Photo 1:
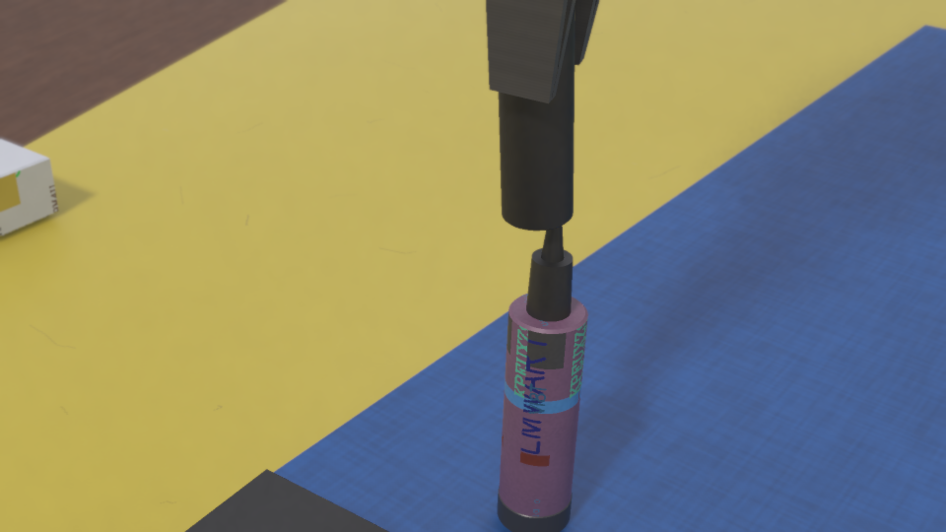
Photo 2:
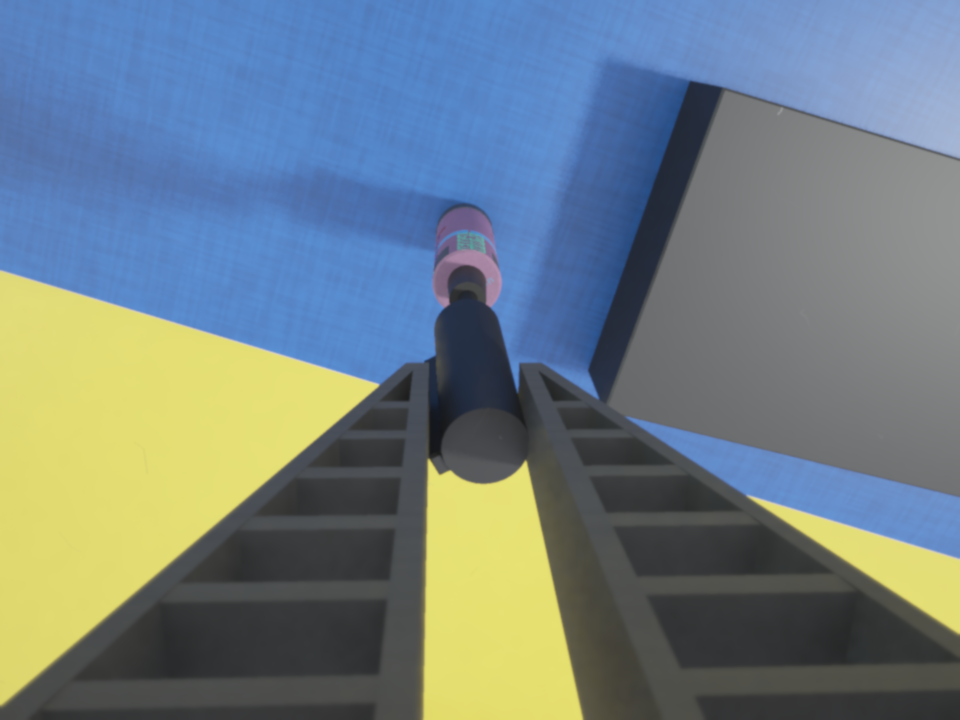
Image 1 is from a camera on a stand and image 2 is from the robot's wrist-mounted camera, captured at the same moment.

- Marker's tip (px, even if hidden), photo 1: [555, 220]
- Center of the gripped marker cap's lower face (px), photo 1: [537, 214]
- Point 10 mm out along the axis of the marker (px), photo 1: [558, 173]
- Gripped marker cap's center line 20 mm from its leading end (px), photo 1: [536, 118]
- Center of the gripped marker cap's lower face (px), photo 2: [467, 329]
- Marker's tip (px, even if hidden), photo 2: [468, 312]
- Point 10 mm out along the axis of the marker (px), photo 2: [469, 328]
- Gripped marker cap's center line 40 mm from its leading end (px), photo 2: [482, 425]
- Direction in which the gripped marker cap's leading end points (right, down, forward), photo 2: [-0.08, -0.43, 0.90]
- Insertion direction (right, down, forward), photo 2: [-0.03, -0.38, 0.93]
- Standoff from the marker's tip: 1 mm
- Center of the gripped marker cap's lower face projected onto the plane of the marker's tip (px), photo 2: [467, 328]
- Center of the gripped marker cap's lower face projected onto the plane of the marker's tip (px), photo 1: [537, 216]
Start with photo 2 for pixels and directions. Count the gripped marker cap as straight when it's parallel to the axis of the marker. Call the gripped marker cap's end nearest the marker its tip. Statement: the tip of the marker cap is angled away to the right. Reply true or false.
false
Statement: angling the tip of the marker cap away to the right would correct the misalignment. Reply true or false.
true
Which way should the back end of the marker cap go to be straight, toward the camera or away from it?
Toward the camera, by 3°.
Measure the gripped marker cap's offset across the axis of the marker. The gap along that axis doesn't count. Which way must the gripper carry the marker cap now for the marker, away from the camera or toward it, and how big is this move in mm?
Toward the camera, 4 mm.
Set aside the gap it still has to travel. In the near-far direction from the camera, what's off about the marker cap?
It's too far from the camera.
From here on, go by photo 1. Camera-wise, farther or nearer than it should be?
Farther
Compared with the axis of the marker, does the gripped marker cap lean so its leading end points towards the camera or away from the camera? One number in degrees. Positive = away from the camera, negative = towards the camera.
2
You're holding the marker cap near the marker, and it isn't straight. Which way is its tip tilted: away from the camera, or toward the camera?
away
